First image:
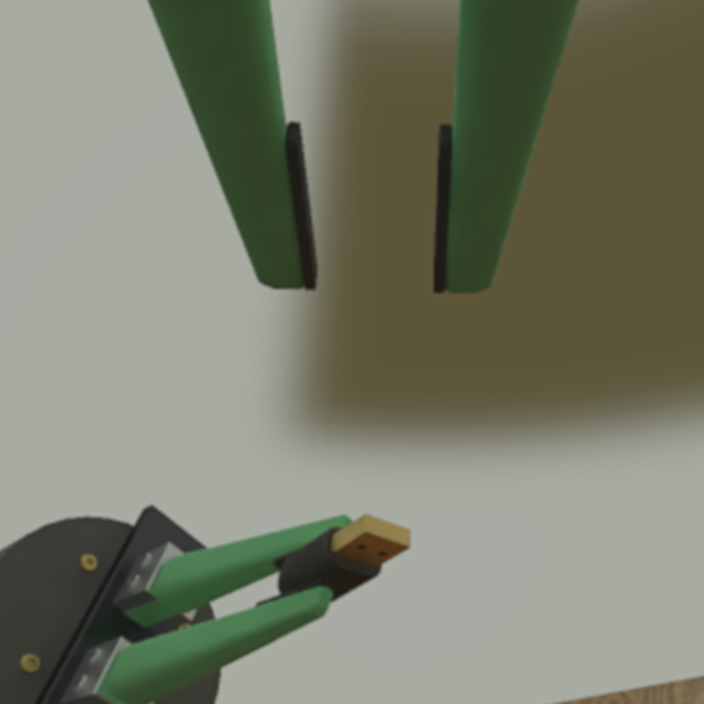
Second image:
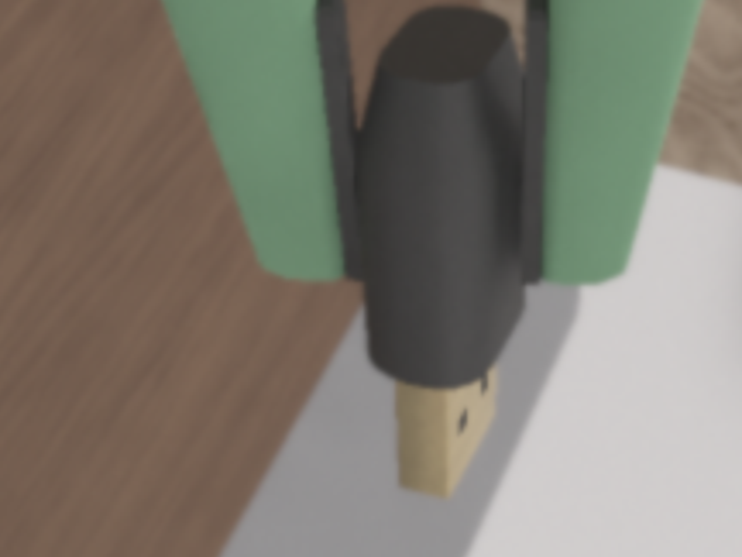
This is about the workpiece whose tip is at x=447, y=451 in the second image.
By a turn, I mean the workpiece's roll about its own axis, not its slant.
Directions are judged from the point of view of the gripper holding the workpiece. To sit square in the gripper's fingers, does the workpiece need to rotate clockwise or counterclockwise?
counterclockwise

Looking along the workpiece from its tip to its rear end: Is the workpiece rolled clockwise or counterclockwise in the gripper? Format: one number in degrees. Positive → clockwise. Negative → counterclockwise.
-17
